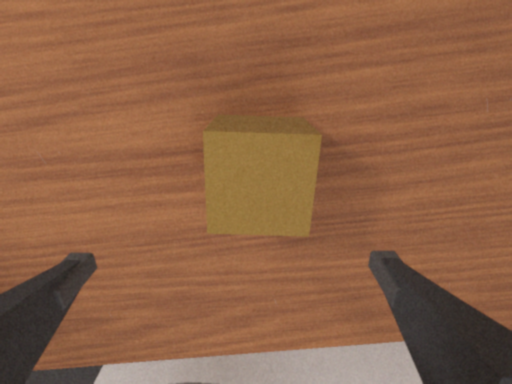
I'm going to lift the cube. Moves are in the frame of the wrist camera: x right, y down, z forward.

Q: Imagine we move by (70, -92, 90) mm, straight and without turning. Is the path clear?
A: No.

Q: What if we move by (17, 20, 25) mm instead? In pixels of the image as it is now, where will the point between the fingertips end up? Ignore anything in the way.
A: (273, 287)

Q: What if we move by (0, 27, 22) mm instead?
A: (236, 306)

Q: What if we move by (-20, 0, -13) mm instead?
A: (167, 269)
